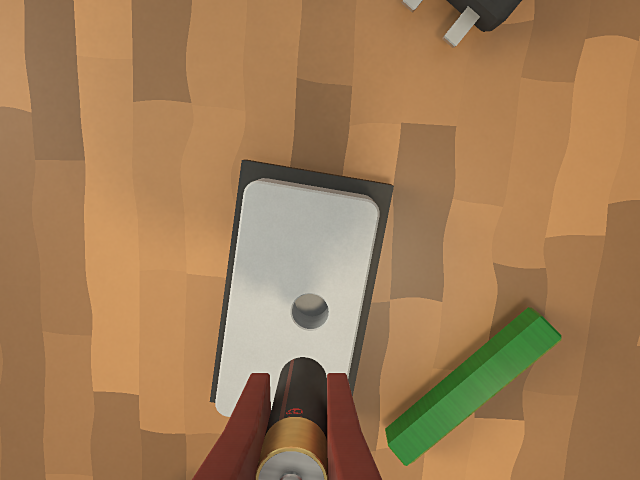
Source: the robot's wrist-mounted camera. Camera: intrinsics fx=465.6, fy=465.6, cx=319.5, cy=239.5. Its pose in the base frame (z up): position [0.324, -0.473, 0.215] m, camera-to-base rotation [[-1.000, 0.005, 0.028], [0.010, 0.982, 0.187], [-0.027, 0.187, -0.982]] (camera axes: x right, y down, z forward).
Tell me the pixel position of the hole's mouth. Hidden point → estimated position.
(310, 312)

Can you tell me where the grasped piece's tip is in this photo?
(303, 379)

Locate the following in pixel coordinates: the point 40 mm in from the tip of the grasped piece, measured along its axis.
(294, 454)

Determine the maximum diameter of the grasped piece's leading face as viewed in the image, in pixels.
47 px

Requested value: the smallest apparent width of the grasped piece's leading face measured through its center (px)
45 px

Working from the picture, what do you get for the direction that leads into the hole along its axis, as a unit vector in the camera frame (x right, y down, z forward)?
[0.03, -0.19, 0.98]

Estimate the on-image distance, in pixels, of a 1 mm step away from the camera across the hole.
2.3

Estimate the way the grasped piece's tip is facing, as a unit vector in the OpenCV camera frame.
[0.01, -0.10, 0.99]

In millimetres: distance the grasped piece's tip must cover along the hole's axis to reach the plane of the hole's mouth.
55 mm

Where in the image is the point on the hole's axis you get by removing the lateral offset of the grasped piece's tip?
(301, 374)

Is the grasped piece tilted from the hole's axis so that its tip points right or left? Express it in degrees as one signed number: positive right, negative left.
0

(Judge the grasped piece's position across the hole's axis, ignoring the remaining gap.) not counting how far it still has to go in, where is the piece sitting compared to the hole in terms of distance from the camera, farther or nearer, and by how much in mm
farther, 2 mm

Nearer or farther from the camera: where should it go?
nearer

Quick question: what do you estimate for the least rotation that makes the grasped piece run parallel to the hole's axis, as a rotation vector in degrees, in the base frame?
[-5, 1, 0]

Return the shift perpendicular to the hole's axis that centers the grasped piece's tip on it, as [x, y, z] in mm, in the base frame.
[0.4, -1.8, 0.0]

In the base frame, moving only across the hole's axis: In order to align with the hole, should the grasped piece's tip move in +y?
No

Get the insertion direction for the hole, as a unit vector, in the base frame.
[0.00, 0.00, -1.00]

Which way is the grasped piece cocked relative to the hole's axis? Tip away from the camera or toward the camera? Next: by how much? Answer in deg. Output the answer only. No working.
Away, 5°

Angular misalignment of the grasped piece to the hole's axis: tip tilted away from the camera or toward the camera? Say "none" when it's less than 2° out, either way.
Away
